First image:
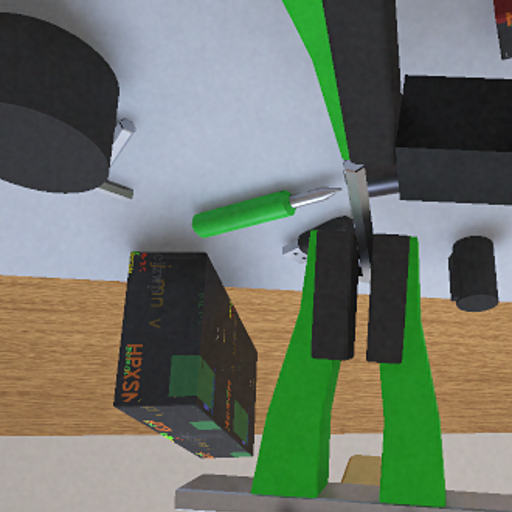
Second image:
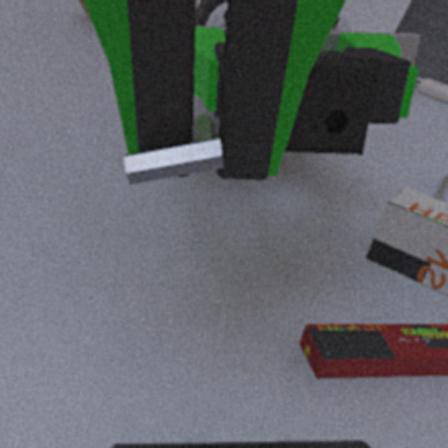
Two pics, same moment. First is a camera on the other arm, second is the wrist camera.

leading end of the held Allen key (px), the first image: (353, 163)
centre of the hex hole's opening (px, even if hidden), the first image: (488, 164)
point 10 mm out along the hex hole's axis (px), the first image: (485, 196)
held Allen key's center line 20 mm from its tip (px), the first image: (363, 225)
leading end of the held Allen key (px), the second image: (203, 125)
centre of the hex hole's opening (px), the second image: (336, 121)
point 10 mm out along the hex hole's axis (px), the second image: (344, 130)
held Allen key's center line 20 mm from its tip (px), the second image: (204, 138)
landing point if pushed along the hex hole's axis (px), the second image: (203, 122)
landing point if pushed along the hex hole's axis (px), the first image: (351, 154)
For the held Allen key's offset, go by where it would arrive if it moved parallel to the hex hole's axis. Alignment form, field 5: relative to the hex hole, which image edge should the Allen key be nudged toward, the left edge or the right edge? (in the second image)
Right edge
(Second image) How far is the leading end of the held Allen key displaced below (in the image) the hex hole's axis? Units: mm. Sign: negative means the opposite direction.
0.4
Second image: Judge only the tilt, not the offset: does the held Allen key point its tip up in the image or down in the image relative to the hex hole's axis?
down
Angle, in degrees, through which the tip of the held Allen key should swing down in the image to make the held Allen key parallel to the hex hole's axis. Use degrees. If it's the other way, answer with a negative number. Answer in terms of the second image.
-3
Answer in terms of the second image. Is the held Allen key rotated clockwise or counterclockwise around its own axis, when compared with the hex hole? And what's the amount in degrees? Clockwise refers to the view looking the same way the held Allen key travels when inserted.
12 degrees counterclockwise
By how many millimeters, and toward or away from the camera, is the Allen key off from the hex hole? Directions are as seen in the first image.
4.5 mm away from the camera.
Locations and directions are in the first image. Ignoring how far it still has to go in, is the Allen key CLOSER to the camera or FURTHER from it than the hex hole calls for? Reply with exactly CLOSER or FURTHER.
FURTHER
